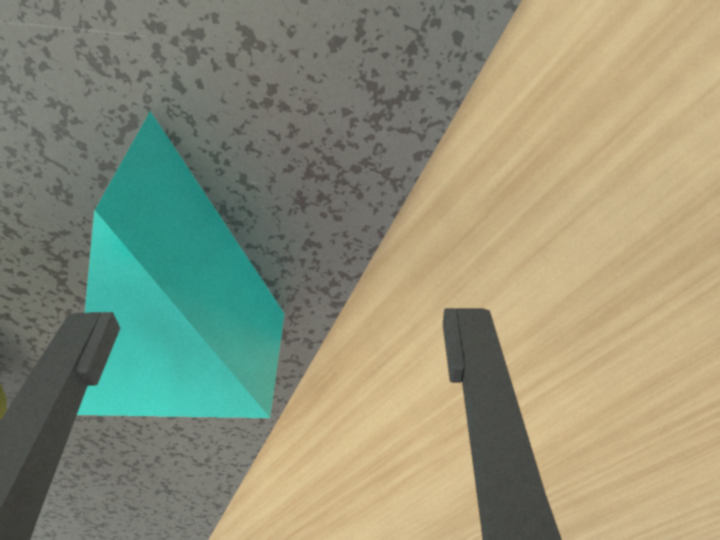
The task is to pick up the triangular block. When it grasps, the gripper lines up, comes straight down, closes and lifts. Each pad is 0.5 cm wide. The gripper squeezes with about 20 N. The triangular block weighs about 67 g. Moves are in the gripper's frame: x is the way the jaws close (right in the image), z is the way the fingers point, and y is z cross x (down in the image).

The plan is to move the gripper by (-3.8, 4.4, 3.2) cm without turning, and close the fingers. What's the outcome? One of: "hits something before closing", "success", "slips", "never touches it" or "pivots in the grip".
success

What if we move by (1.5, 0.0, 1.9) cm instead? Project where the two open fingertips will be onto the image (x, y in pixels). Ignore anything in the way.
(210, 253) and (501, 249)

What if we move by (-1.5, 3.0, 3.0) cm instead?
(132, 311) and (368, 308)

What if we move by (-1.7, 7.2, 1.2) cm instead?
(151, 449) and (366, 447)

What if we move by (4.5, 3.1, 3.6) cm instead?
(351, 294) and (583, 291)
